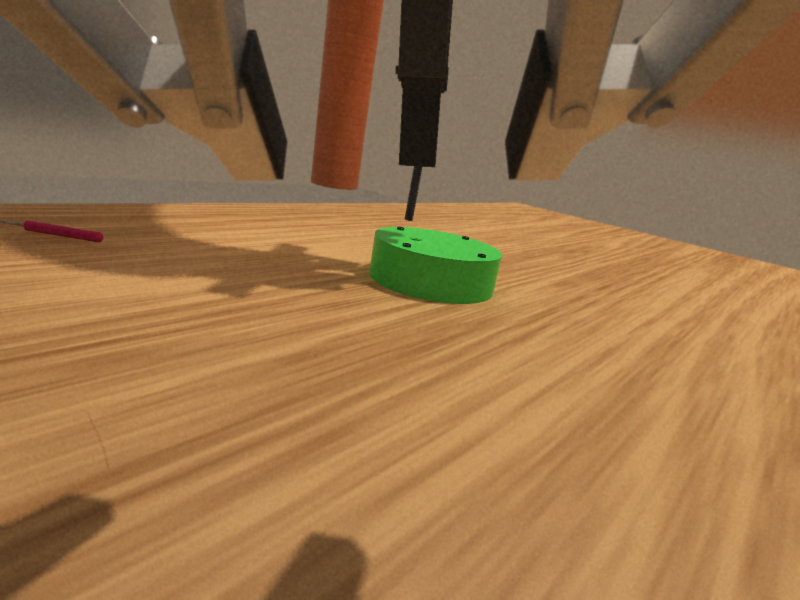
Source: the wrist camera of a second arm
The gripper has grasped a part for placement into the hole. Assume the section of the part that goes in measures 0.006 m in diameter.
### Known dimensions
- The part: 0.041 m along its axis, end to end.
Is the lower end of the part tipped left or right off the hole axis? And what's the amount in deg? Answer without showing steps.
left, 1°
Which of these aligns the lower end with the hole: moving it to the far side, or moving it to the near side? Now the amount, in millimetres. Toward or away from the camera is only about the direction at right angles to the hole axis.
Unclear from this view: probably between 10.0 mm to the near side and 4.0 mm to the far side. I'd look again from closer, or from another side.
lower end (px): [408, 219]
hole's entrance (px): [415, 239]
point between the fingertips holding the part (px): [417, 166]
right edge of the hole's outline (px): [421, 240]
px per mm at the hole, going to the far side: 0.3
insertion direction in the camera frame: [-0.16, 0.93, 0.34]
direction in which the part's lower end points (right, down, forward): [-0.16, 0.89, 0.42]
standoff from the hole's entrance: 10.7 mm
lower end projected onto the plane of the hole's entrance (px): [405, 235]
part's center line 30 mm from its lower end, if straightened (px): [416, 172]
